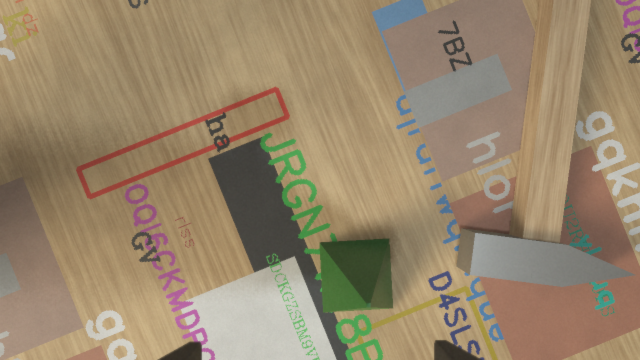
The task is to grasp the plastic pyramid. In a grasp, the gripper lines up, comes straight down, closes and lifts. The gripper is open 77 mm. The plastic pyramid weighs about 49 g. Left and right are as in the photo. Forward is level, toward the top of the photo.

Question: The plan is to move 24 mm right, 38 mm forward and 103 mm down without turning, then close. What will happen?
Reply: The fingers miss it, and close on air.
